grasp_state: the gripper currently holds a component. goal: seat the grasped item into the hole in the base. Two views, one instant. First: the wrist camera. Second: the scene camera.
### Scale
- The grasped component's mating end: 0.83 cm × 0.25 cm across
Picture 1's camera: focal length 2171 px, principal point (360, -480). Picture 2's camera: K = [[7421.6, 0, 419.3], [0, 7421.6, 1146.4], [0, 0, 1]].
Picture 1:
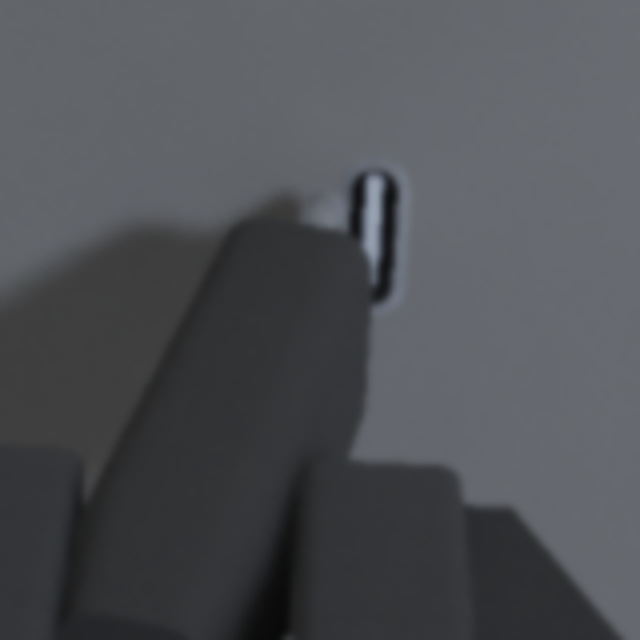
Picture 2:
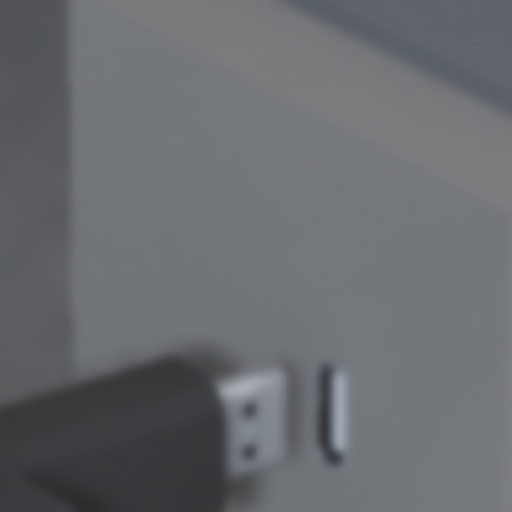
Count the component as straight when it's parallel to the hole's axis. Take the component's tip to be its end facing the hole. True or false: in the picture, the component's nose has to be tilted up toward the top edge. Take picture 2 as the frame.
True
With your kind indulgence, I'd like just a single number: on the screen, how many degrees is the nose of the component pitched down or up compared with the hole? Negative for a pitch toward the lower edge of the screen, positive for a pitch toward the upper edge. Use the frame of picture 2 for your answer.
-7.3°
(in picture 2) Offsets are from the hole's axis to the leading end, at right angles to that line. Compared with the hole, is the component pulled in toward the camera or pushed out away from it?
Pushed out
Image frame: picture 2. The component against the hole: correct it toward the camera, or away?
toward the camera
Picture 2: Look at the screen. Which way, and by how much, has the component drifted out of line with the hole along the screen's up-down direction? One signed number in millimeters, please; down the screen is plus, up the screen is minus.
-2 mm
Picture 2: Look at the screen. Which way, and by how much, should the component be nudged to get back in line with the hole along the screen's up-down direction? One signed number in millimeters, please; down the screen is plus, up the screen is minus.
+2 mm
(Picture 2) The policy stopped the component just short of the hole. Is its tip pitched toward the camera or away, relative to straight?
Its tip is pitched toward the camera.
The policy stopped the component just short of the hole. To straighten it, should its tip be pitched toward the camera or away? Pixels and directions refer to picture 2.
Its tip should be pitched away from the camera.
